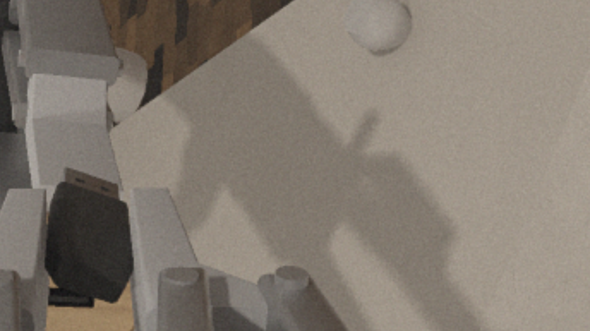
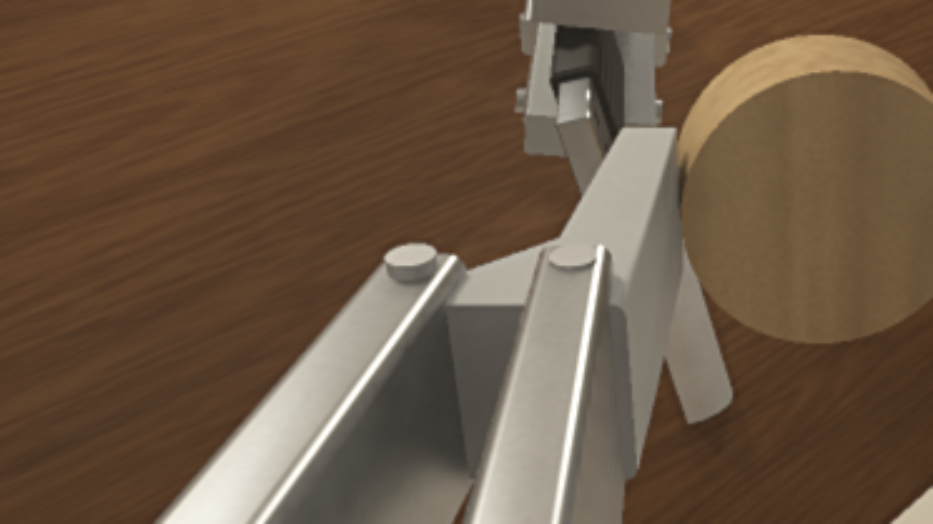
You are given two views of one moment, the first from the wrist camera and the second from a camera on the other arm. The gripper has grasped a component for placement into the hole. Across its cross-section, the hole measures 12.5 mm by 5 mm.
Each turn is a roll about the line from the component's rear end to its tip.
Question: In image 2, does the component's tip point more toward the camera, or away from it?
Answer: Toward
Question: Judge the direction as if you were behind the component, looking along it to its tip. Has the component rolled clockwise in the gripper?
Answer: Yes
